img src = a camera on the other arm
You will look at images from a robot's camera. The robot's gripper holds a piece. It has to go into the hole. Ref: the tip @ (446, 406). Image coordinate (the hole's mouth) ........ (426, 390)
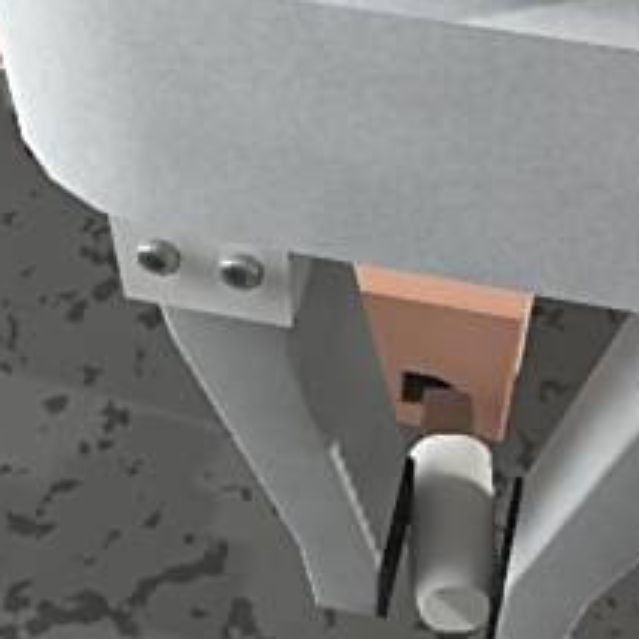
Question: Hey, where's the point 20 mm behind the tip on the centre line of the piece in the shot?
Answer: (450, 504)
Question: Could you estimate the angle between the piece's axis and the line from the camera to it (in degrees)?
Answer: 44
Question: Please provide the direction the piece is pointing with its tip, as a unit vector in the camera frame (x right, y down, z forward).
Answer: [0.03, -0.69, 0.72]
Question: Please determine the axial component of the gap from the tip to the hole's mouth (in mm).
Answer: 3.1
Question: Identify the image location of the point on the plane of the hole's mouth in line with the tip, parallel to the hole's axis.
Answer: (450, 390)
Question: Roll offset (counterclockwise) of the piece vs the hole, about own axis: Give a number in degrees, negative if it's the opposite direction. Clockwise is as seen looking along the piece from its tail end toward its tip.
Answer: 0
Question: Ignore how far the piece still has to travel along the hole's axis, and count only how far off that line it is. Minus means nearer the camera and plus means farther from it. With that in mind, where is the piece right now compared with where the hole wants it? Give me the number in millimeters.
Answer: -1.6 mm
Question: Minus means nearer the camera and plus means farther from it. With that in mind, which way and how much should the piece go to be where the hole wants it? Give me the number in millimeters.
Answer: +1.6 mm
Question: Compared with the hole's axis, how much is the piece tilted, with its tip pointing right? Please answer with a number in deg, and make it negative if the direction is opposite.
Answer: -10
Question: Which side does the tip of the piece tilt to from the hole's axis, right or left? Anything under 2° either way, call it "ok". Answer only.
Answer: left
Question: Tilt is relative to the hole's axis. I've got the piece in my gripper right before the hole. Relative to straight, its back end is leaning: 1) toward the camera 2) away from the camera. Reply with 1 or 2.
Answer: 1
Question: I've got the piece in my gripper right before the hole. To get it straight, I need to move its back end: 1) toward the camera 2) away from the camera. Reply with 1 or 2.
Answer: 2
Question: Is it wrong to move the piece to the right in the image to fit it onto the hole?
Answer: Yes
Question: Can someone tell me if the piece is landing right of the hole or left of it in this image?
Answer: It's landing right of it.
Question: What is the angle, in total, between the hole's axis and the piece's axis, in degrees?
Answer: 17
